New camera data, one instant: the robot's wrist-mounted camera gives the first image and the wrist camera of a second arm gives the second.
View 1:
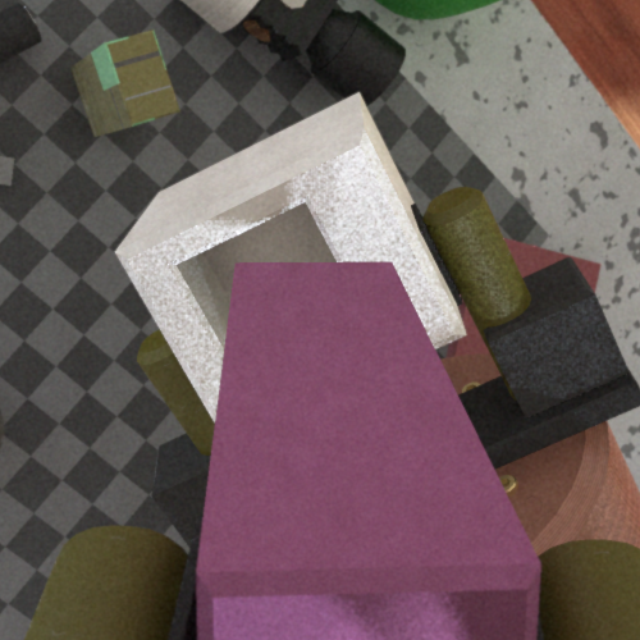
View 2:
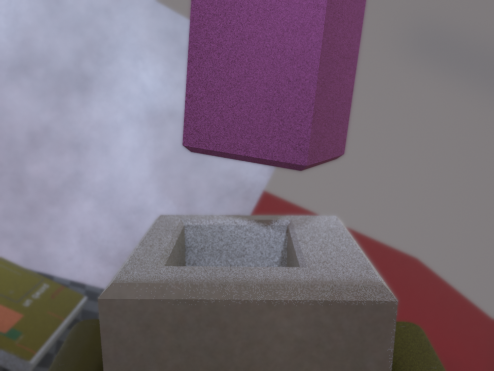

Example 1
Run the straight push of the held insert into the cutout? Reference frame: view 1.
Not yet. Tilt the held insert's rear end 4° left and 4° away from the camera, pivoting on its leading end. Turn it 27° counterclockwise, as seen from its rear end. Move the held insert 7.2 mm left and 1.4 mm away from the camera. Then slide it straight in.
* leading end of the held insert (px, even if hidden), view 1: (313, 334)
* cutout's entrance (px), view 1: (273, 297)
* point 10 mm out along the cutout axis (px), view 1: (269, 318)
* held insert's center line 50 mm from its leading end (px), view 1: (333, 481)
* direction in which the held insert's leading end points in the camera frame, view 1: [-0.06, -0.22, 0.97]
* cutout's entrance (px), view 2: (234, 239)
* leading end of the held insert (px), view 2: (268, 156)
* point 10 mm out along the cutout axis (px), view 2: (234, 193)
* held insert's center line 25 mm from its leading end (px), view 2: (282, 20)
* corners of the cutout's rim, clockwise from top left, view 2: (184, 220), (287, 221), (300, 264), (162, 263)
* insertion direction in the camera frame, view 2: [0.00, 0.98, 0.22]
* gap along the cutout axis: 18.3 mm
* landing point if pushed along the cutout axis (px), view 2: (266, 244)
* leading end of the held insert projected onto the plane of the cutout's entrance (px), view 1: (315, 295)
